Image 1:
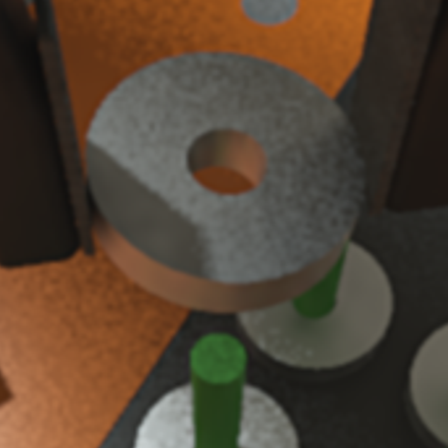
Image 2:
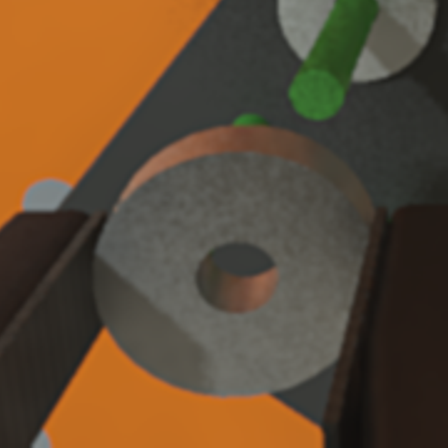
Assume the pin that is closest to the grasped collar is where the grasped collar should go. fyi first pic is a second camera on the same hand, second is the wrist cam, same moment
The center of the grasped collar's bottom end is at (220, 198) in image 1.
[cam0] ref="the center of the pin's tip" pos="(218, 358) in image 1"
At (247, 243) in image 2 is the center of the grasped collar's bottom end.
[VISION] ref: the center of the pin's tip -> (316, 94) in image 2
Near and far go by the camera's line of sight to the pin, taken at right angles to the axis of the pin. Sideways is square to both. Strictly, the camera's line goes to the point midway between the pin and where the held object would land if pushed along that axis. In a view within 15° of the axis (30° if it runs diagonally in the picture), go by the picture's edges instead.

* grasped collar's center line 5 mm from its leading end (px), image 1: (226, 163)
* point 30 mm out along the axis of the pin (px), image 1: (221, 212)
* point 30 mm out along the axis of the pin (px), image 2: (254, 230)
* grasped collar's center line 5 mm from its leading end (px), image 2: (237, 276)
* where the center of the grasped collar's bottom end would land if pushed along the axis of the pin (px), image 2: (316, 94)
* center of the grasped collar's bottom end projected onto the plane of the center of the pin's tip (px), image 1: (217, 358)

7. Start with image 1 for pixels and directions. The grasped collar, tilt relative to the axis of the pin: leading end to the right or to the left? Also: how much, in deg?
6° left
